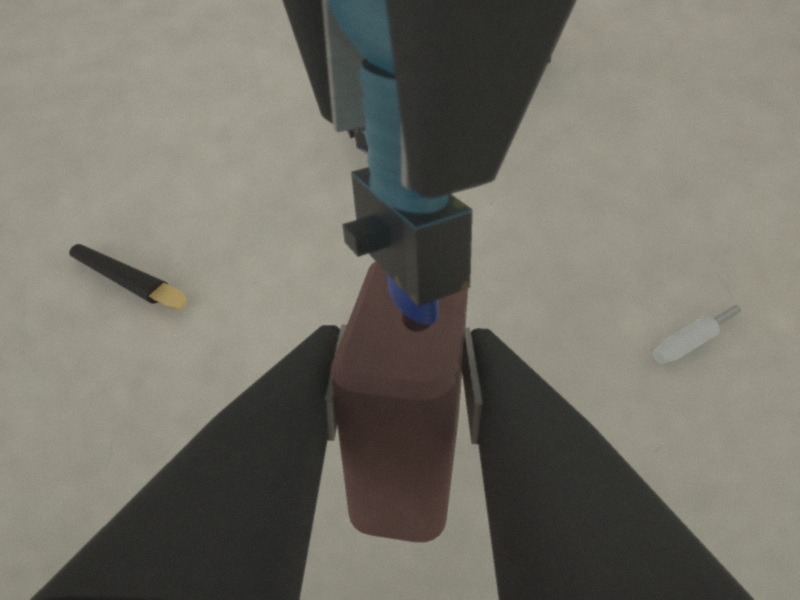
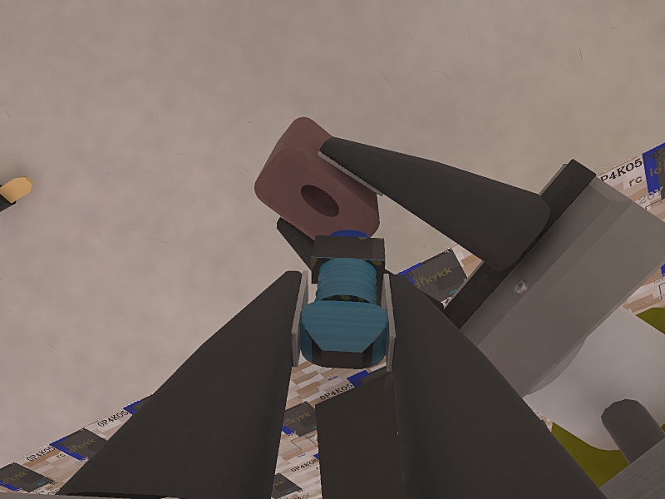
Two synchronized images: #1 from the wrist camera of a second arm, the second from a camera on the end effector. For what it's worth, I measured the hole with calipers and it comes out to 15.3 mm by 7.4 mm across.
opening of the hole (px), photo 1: (420, 306)
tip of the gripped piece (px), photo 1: (412, 302)
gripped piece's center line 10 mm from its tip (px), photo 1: (410, 252)
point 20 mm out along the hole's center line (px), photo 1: (421, 217)
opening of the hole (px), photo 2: (320, 201)
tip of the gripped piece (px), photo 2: (350, 237)
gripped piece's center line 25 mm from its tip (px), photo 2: (347, 280)
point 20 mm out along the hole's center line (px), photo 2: (315, 226)
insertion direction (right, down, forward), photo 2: [0.04, -0.47, 0.88]
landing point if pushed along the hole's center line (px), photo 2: (350, 223)
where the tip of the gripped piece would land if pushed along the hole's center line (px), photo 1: (412, 350)

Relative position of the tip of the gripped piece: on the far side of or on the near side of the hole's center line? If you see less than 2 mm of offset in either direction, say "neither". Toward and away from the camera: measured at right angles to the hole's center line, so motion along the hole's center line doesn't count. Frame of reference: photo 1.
near side

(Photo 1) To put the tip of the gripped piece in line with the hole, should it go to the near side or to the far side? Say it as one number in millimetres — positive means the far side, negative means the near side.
12.7

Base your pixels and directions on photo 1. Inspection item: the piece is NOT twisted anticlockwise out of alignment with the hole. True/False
False

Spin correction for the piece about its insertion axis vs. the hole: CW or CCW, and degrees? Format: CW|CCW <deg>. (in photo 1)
CW 38

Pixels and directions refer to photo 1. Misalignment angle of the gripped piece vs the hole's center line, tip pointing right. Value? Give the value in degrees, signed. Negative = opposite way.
2

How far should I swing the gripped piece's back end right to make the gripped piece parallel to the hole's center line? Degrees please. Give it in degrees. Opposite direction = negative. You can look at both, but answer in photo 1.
2

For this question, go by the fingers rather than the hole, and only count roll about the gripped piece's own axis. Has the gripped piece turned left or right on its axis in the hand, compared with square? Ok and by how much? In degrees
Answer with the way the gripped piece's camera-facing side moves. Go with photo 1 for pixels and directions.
0°

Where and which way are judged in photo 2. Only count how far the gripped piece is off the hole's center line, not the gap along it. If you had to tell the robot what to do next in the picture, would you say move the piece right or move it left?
I'd say move it left.
